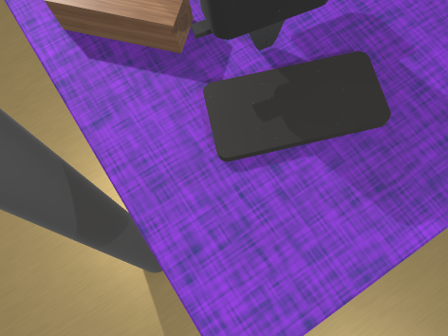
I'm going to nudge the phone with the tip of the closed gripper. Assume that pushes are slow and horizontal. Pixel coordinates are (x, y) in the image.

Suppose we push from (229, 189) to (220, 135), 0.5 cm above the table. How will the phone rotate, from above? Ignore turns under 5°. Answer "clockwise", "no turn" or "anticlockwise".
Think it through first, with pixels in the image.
In the image, it goes mostly up.
The center of mass is at (295, 104).
The push's line passes left of the center of mass.
Pushing up, left of the center of mass, turns it clockwise.
Answer: clockwise
